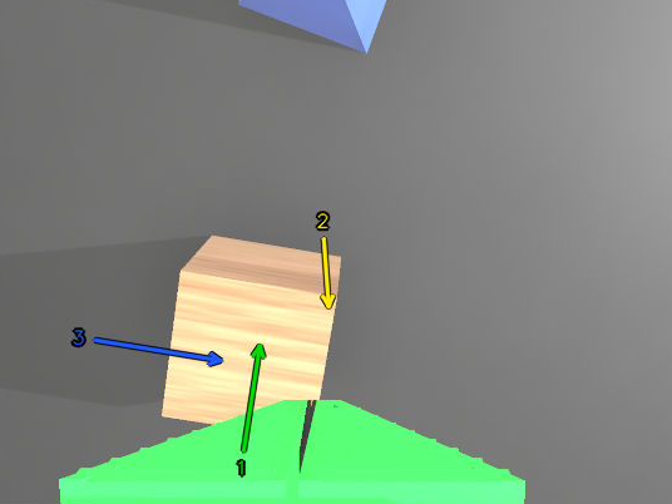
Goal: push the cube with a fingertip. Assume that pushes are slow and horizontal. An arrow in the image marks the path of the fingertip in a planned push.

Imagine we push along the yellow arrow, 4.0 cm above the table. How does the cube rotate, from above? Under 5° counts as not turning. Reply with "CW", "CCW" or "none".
CW
